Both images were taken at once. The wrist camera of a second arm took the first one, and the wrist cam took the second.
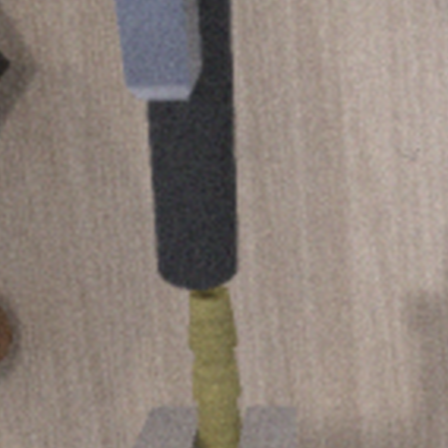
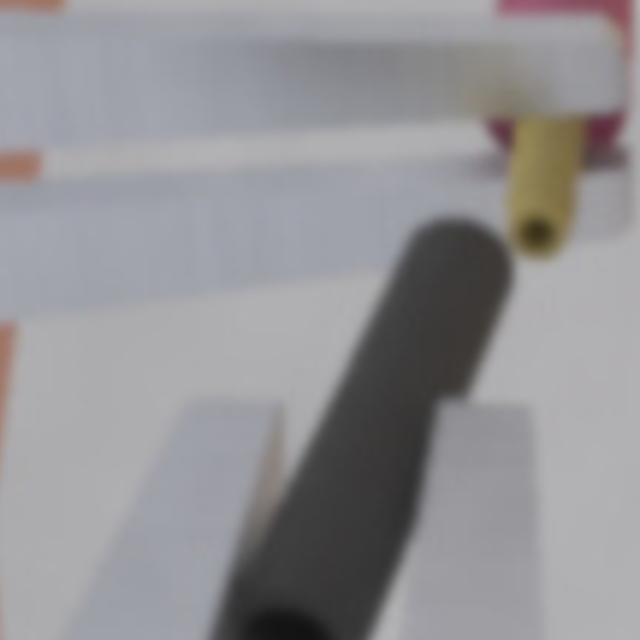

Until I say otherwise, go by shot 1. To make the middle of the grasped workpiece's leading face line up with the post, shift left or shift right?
right

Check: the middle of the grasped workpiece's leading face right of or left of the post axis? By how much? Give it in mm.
left, 1 mm

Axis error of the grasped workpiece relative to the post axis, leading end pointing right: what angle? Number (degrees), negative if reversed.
-1

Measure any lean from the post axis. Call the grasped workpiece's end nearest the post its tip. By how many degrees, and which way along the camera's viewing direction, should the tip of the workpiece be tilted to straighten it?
8° toward the camera

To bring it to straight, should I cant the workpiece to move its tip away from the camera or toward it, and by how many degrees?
Tip toward the camera, 8°

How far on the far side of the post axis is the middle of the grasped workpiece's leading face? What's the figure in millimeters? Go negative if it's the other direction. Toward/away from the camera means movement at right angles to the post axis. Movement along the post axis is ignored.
-6

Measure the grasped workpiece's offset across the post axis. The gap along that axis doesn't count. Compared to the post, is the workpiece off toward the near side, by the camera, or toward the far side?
Toward the near side, 6 mm.
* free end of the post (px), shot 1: (209, 292)
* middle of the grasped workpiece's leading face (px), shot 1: (198, 269)
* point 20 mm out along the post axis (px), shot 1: (197, 135)
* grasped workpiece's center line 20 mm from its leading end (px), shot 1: (190, 112)
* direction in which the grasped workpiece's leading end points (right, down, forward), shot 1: [-0.04, 0.80, 0.60]
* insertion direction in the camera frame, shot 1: [0.01, 0.87, 0.48]
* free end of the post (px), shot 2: (537, 234)
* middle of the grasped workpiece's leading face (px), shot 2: (459, 266)
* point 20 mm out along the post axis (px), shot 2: (523, 344)
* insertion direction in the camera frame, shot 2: [0.02, -0.44, 0.90]
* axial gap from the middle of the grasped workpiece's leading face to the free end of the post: 6 mm
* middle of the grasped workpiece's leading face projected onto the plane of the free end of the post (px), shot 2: (465, 235)
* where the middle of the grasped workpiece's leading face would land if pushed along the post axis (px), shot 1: (202, 315)

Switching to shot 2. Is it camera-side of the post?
No.
